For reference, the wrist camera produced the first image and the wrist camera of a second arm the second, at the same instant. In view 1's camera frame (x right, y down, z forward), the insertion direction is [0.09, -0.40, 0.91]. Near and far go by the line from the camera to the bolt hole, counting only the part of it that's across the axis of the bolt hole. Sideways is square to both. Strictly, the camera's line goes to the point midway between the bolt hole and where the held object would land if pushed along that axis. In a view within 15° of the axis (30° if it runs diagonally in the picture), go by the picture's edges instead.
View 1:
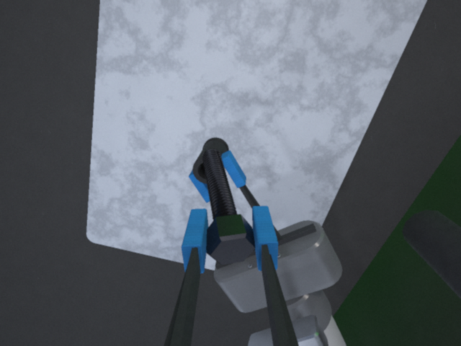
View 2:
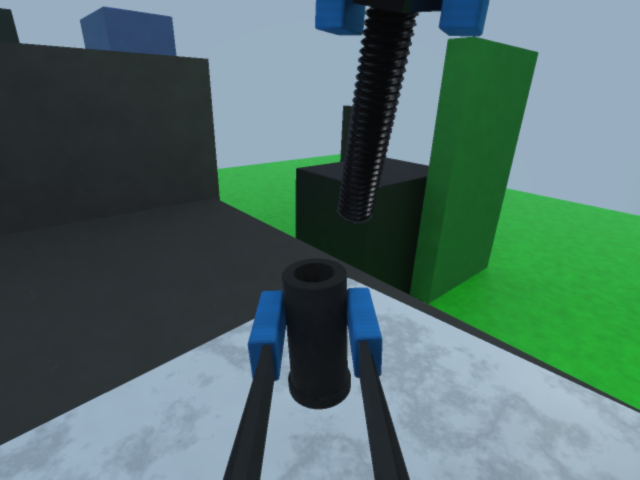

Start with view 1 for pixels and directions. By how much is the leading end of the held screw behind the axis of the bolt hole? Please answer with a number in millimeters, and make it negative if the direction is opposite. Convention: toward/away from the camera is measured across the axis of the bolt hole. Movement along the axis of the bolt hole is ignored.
-24.0

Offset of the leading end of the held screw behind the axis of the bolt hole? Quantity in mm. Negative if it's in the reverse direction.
-24.0

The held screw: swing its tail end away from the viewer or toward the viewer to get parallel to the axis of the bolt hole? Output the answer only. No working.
Toward

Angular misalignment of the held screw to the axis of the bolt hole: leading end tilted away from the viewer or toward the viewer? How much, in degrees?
Toward, 7°

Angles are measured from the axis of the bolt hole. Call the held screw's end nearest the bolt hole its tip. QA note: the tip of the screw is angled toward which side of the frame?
Left
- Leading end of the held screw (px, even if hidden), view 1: (211, 156)
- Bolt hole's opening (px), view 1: (206, 170)
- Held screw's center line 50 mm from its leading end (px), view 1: (220, 197)
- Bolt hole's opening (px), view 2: (314, 272)
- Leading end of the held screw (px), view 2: (354, 212)
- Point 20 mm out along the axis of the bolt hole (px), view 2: (312, 227)
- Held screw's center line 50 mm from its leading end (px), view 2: (375, 99)
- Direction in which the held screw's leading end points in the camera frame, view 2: [-0.08, 0.72, 0.69]
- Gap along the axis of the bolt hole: 20.6 mm
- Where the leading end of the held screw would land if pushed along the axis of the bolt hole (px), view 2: (354, 255)
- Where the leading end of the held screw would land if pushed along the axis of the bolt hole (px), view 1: (215, 148)

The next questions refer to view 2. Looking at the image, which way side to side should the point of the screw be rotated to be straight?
Right

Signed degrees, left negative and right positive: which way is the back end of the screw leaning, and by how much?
+7°
